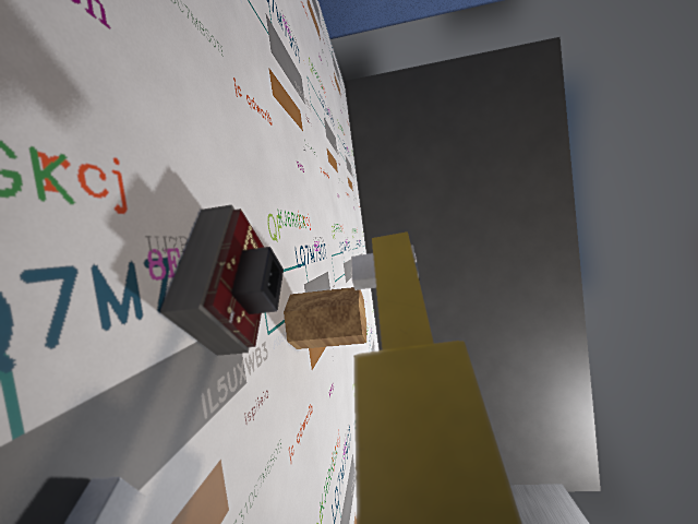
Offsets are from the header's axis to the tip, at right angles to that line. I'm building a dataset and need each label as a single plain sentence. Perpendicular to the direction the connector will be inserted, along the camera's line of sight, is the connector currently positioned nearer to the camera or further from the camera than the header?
It is positioned further from the camera.

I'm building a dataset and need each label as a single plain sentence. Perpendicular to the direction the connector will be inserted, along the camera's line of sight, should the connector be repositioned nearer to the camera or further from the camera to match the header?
It should be repositioned nearer to the camera.

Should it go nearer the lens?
Yes

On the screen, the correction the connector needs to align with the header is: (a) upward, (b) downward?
(a) upward

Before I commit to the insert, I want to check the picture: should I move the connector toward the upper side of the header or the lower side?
Move it toward the upper side in the picture.

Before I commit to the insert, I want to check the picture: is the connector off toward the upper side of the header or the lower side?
It's off toward the lower side in the picture.
